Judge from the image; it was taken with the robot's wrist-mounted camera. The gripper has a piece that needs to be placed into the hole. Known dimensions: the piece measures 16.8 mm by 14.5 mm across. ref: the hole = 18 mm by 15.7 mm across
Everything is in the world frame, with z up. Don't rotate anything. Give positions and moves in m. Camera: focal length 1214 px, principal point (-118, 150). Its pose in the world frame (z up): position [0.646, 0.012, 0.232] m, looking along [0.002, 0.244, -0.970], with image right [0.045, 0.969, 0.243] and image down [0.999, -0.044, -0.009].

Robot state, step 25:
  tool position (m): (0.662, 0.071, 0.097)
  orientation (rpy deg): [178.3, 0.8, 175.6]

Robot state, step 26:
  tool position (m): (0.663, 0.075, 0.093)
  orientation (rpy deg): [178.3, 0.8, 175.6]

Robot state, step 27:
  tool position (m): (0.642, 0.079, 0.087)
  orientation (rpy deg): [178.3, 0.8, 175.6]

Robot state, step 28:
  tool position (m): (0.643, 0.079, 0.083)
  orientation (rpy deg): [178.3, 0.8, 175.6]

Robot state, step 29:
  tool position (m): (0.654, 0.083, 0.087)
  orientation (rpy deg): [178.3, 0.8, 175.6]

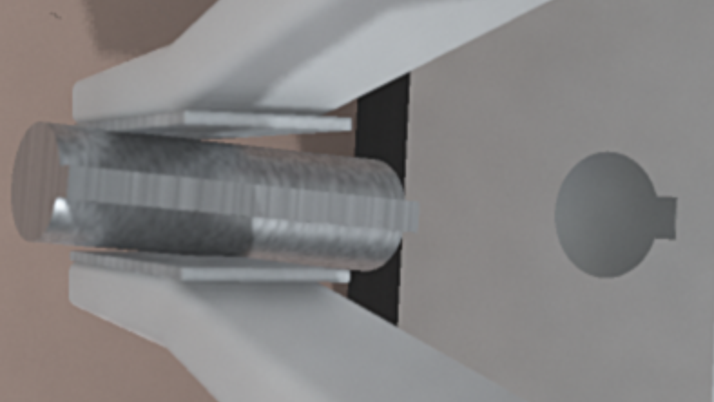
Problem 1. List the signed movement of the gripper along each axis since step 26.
(-0.009, 0.008, -0.006)

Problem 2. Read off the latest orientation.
[178.3, 0.8, 175.6]

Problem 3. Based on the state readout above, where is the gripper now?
(0.654, 0.083, 0.087)

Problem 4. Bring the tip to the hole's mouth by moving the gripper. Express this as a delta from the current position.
(0.001, 0.023, 0.014)
